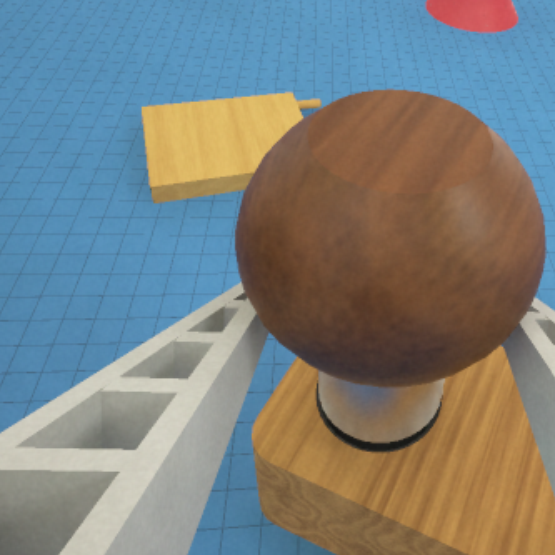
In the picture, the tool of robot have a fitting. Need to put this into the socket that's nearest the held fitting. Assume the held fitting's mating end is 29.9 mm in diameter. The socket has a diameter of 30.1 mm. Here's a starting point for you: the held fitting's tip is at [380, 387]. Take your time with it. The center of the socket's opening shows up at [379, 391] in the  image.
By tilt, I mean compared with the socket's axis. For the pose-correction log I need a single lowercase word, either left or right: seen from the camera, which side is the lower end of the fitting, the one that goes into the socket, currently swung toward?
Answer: right
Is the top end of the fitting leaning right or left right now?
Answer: Left
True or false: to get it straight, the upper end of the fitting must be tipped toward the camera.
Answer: True
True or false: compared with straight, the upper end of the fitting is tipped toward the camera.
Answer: False
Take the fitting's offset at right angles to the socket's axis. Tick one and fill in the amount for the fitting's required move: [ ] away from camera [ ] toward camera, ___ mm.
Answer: Away from camera, 3.2 mm
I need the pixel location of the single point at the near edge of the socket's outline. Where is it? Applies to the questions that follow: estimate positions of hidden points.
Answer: [371, 448]
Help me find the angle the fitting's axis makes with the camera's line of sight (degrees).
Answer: 33°
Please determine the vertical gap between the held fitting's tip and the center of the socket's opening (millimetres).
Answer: 6.8 mm
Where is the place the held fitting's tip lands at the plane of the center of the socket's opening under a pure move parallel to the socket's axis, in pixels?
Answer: [378, 402]
